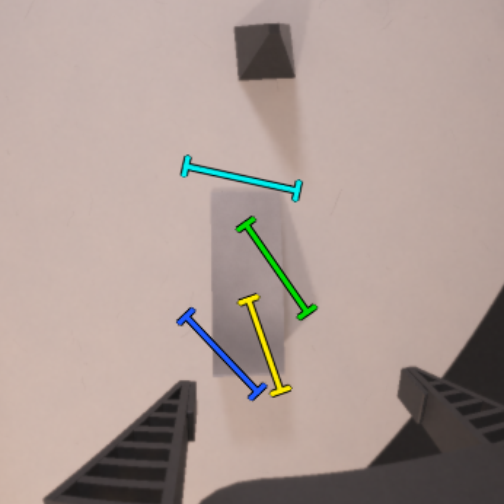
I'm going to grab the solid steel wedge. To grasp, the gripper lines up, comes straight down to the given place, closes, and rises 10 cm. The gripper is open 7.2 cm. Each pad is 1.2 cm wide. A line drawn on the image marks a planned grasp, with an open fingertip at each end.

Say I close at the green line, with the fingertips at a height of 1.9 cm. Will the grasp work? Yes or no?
No
